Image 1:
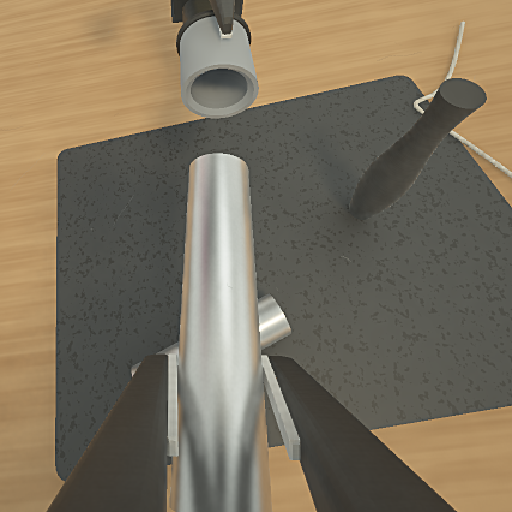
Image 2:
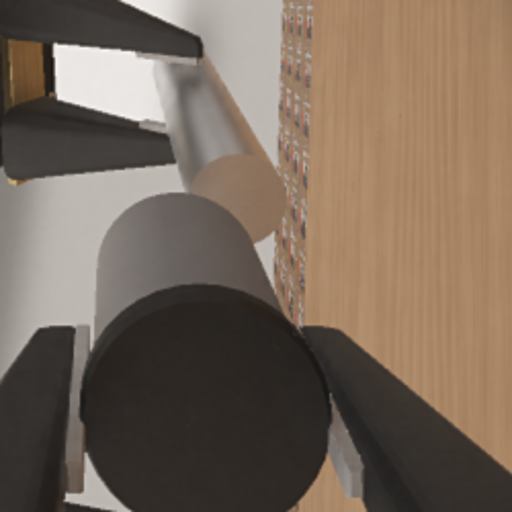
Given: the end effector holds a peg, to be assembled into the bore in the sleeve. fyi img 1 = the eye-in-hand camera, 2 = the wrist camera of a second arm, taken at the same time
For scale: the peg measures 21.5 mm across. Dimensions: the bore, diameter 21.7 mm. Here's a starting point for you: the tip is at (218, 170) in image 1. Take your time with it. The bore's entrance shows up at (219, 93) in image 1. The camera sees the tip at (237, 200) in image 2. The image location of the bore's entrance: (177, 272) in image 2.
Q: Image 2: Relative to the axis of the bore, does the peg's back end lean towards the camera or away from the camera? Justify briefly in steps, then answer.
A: Tip at (237, 200)
50 mm back along its center line: (199, 111)
If it were straight, that would be at (203, 124)
The difference has a component of 14.1 px towards the camera
At about 3.31 px/mm, that's 14.1 / 3.31 = 4.3 mm
Its back end leans asin(4.3 / 50) = 5° that way, so its tip points away from the camera
Answer: towards
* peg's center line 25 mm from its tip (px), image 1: (218, 235)
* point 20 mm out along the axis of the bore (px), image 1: (224, 135)
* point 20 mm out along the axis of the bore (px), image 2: (167, 218)
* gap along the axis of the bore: 24.3 mm
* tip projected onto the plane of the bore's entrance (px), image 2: (265, 263)
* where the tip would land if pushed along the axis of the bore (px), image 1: (213, 120)
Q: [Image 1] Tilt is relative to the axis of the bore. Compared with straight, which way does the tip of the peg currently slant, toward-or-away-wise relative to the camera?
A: Away from the camera
